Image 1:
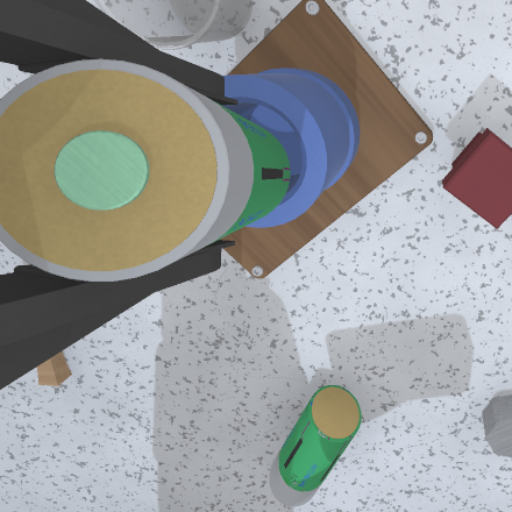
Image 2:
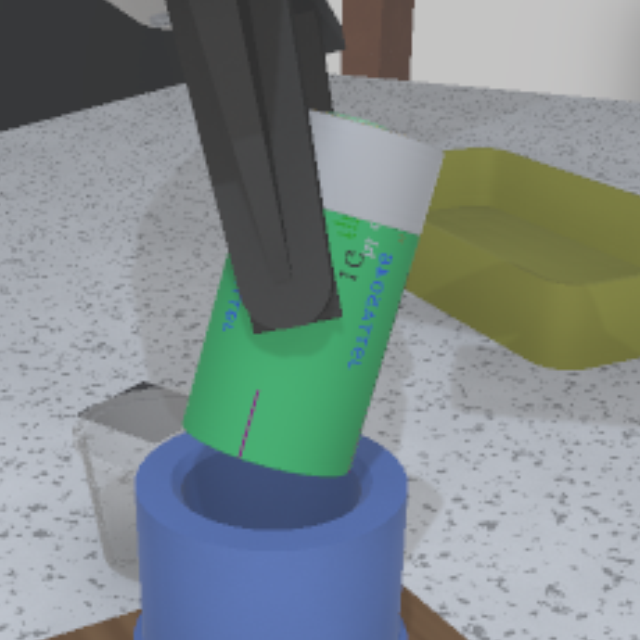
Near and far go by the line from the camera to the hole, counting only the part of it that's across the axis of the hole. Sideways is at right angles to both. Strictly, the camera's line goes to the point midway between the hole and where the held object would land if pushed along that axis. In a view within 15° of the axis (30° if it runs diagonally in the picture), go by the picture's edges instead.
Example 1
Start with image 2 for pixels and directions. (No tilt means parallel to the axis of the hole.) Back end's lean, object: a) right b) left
a

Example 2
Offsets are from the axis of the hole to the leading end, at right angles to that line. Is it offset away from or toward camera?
Toward

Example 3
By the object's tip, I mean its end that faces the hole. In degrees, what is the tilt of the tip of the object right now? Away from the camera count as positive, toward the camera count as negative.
-15°

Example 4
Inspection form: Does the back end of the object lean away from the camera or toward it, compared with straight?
The back end leans 15° away from the camera.

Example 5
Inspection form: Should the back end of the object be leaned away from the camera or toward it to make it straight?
The back end should be leaned 15° toward the camera.

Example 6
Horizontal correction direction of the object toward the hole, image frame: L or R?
R
